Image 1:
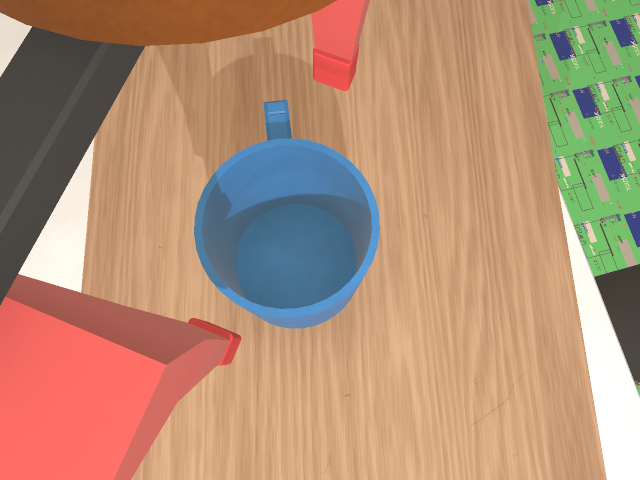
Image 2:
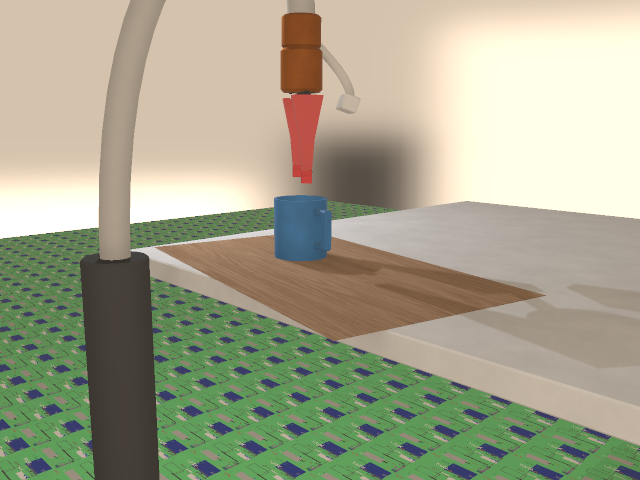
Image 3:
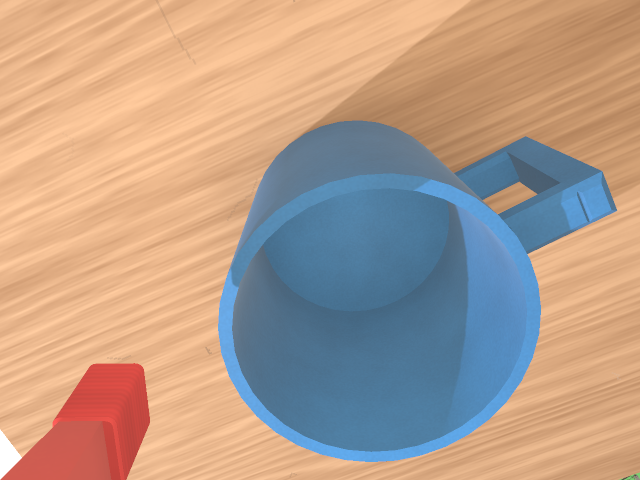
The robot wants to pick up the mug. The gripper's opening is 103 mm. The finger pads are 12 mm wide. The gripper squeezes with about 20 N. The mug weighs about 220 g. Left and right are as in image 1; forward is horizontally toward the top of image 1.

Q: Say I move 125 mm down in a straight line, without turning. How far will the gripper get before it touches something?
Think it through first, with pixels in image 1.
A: Path of the gripper's tip: (279, 199) to (295, 262)
Height above the table: 117 mm to -8 mm
After 118 mm, a finger hits the table at (317, 183).
Answer: About 118 mm
